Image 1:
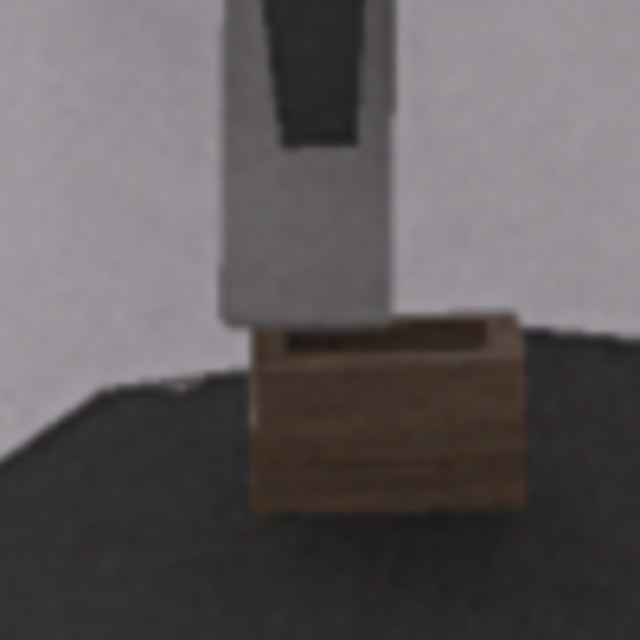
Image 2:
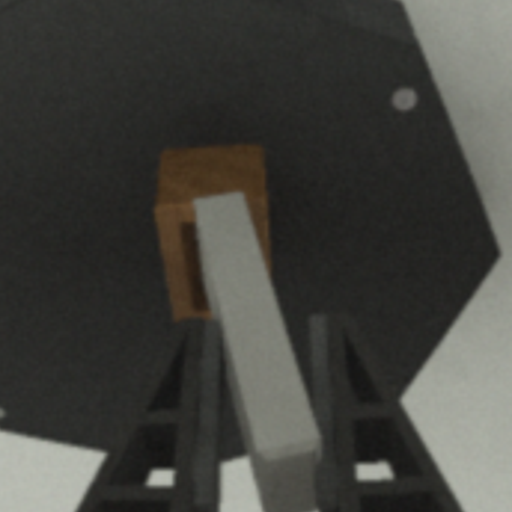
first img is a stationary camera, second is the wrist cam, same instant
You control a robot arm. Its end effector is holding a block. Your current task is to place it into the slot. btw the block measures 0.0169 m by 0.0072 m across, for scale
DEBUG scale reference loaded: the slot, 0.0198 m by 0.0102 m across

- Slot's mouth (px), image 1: (386, 337)
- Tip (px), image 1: (305, 326)
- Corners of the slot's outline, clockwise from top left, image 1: (285, 324), (486, 319), (489, 350), (285, 354)
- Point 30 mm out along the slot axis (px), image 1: (380, 39)
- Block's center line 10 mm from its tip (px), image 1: (306, 224)
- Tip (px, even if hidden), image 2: (221, 233)
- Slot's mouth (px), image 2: (217, 267)
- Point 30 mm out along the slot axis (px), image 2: (218, 416)
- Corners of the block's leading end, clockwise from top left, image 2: (199, 199), (235, 193), (241, 264), (208, 270)
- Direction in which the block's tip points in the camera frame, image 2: [-0.28, -0.64, 0.71]
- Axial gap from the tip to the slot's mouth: 0.9 mm
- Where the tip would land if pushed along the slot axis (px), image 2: (221, 229)
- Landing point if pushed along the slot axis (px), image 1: (305, 334)

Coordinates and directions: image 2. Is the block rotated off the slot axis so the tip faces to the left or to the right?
Left

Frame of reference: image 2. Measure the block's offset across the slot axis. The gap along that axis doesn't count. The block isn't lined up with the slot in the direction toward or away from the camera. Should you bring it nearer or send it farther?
Farther

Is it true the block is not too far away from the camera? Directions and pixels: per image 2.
Yes

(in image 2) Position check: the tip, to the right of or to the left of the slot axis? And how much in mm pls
0.6 mm right

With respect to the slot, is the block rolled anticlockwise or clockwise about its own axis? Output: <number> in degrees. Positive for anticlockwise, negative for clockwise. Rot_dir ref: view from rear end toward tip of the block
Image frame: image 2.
-0.3

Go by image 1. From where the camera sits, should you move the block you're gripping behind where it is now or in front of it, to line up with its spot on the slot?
In front

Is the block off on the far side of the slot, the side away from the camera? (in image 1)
Yes
